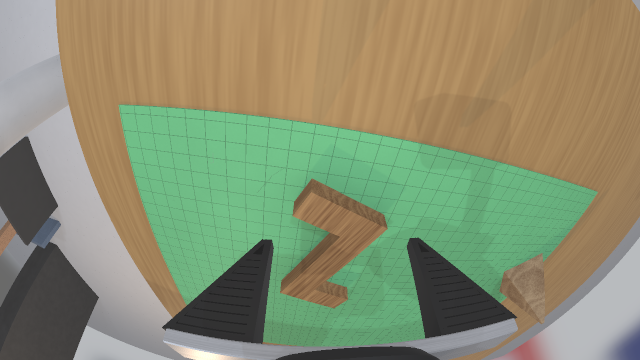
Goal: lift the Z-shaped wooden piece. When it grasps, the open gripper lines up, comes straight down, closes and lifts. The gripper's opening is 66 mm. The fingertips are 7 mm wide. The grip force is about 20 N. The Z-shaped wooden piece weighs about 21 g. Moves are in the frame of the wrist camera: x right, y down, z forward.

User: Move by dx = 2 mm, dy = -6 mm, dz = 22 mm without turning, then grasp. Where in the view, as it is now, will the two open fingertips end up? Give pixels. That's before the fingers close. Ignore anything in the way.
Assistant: (283, 224) and (399, 223)

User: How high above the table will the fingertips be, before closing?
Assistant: 8 mm

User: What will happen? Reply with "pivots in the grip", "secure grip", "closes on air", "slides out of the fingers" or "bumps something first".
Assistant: secure grip
